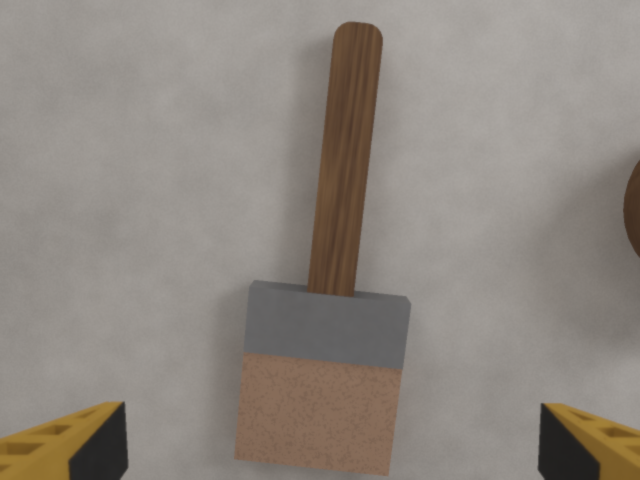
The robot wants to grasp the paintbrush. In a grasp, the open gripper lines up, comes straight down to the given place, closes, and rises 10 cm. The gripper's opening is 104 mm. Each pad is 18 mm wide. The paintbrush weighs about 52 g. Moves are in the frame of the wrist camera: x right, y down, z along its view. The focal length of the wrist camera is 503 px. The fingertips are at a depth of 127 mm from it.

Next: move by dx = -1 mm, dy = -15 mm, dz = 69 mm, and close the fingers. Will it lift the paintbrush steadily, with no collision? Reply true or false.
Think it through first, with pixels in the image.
Open fingertips: (192, 328) and (458, 328)
Their height above the table: 10 mm
Way in: clear.
The fingers overlap it by 3 mm from their tips.
Width at the pads: 63 mm
Once gripped, the pads press on it head-on.
Weight: about 52 g
Center of mass: (328, 307), 8 mm horizontally from the middle of where it's gripped
The pads can hold that.
Answer: true

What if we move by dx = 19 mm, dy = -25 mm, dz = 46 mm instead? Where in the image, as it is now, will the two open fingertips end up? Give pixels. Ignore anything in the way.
(233, 312) and (537, 312)

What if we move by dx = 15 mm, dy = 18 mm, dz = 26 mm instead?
(208, 461) and (551, 463)
